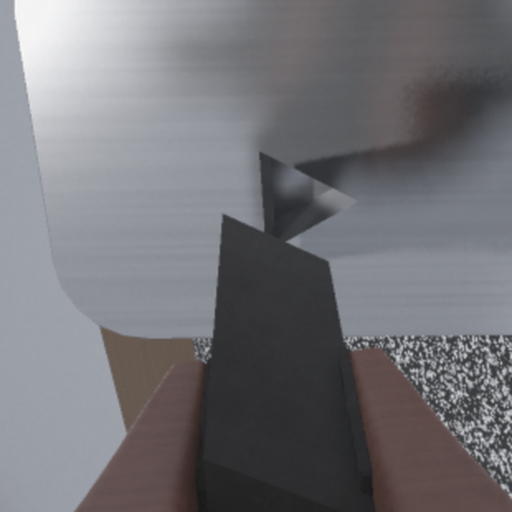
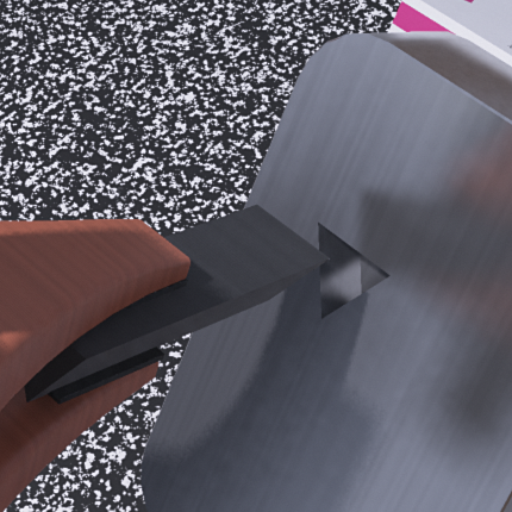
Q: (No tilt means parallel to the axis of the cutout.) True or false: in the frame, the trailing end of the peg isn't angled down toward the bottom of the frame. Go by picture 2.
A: False
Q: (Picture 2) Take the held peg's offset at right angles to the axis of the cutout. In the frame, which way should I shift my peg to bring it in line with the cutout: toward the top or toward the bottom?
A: bottom
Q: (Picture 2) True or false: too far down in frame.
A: False
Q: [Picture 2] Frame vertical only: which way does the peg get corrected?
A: Toward the bottom
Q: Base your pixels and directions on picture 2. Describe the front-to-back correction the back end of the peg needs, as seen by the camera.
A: Leaning toward the camera
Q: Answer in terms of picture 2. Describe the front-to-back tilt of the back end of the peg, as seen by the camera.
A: Leaning away from the camera
